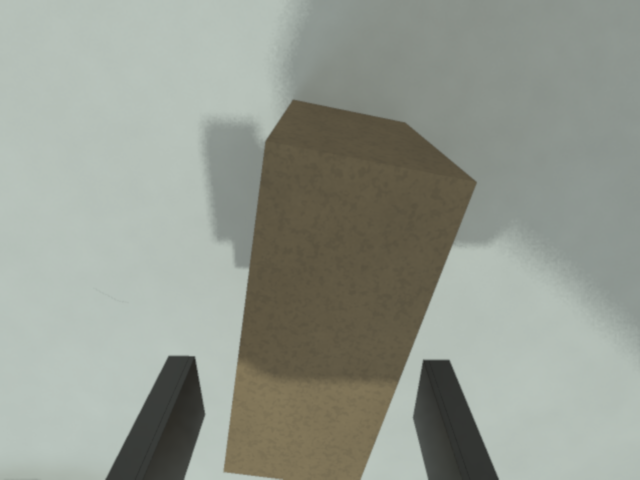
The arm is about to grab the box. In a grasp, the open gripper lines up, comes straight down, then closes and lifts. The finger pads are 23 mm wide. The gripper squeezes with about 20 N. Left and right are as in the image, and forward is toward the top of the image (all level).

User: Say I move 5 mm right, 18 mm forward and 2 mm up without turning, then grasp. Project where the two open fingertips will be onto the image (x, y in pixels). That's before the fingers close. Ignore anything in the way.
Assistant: (206, 341) and (445, 344)

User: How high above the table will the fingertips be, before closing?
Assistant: 65 mm

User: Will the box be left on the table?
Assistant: No
